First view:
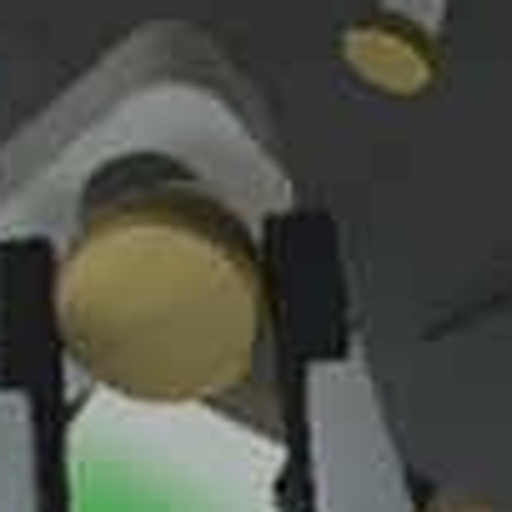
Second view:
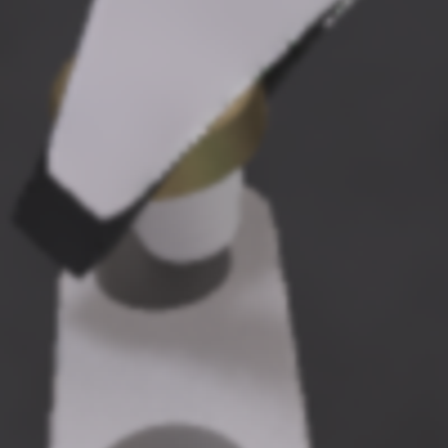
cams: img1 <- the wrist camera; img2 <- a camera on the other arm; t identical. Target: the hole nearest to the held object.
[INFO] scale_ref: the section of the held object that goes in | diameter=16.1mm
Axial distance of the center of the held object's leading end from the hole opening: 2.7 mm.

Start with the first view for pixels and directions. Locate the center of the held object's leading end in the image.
(186,227)
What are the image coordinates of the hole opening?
(143,215)
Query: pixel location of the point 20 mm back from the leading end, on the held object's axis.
(159,303)
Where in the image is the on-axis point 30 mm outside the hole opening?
(142,334)
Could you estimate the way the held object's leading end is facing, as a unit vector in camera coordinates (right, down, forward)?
[0.15, -0.33, 0.93]
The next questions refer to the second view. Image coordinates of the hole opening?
(162,262)
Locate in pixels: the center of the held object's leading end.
(189,224)
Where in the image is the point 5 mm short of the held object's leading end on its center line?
(182,195)
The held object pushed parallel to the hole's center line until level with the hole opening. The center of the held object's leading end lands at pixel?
(191,241)
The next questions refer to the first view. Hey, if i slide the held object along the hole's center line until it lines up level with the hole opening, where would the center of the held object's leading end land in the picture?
(185,218)
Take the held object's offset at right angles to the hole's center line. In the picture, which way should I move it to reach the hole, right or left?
left
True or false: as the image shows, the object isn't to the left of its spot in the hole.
True
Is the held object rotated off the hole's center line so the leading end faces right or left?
right
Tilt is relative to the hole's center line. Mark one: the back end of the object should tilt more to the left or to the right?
right
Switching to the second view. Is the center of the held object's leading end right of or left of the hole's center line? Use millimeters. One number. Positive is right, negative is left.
4
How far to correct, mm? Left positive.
4 mm
